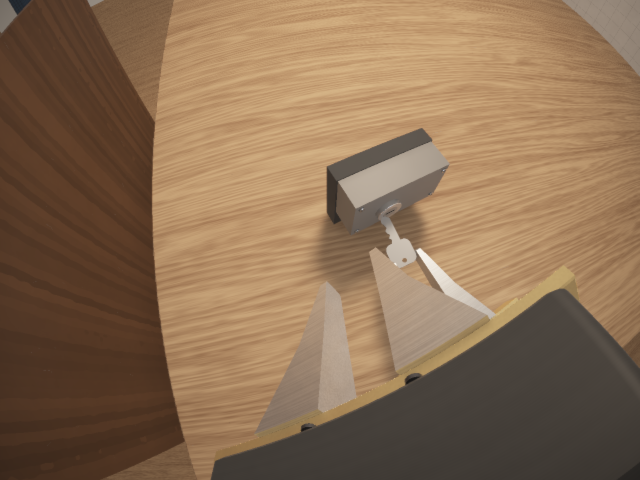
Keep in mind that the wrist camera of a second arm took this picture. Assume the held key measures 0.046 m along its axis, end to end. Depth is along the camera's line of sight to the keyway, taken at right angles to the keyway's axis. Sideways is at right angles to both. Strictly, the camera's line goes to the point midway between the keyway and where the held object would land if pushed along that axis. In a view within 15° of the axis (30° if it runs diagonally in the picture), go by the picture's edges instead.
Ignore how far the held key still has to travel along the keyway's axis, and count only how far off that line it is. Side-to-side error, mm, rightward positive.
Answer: -7 mm
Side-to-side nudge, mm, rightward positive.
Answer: 7 mm
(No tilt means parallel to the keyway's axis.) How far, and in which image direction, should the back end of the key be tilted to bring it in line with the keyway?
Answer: 6° to the right
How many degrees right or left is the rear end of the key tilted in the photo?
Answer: 6° left.
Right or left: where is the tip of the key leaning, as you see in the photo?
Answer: right
